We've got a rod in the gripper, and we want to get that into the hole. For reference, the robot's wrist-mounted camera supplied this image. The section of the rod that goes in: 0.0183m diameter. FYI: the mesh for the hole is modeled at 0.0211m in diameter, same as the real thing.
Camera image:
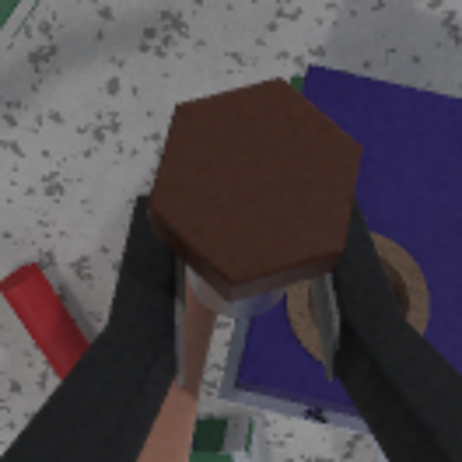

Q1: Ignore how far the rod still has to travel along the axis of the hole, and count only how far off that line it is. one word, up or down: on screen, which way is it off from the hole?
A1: up
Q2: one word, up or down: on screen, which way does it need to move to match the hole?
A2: down
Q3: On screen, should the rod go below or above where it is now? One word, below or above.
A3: below
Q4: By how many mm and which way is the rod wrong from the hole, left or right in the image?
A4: 25.5 mm left
